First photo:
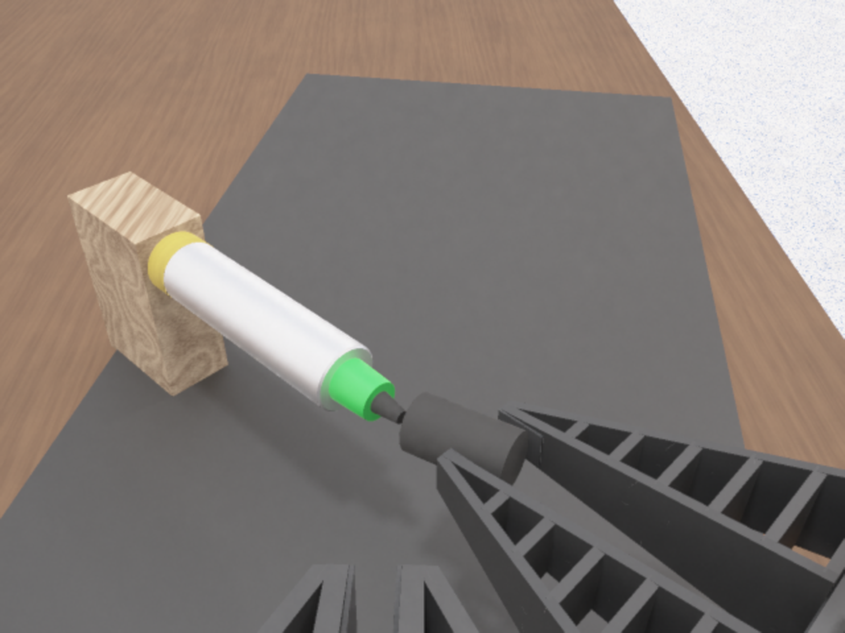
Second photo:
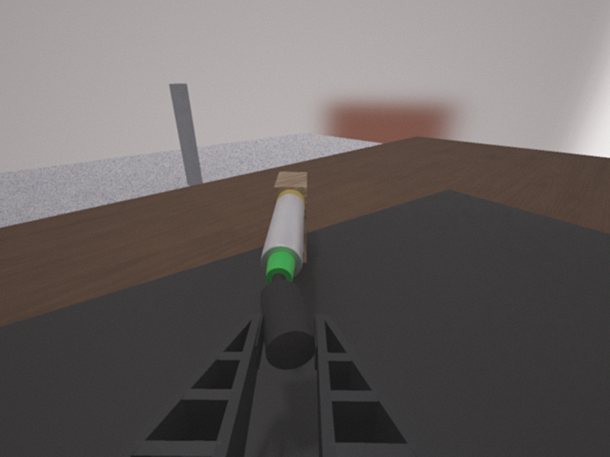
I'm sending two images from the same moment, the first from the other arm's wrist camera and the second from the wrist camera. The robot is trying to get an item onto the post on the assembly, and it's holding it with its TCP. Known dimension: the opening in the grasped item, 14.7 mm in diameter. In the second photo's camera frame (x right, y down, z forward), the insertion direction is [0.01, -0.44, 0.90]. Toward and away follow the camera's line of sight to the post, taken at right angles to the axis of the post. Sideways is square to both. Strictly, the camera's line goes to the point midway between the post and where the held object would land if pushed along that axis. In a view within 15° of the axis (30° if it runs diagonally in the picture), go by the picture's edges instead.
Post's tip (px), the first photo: [401, 417]
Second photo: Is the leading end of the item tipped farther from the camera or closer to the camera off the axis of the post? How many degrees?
Farther, 3.6°
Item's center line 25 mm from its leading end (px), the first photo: [500, 456]
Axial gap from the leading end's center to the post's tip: 3 mm
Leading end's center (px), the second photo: [280, 296]
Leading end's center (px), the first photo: [415, 421]
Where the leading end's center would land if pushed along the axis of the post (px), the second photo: [280, 291]
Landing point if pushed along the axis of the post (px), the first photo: [406, 414]
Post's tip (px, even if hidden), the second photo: [277, 290]
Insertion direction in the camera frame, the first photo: [-0.73, -0.43, 0.54]
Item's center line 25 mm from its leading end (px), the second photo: [289, 341]
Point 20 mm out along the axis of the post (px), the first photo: [458, 456]
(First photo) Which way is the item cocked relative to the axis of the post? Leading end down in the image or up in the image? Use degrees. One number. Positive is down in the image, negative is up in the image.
11.2
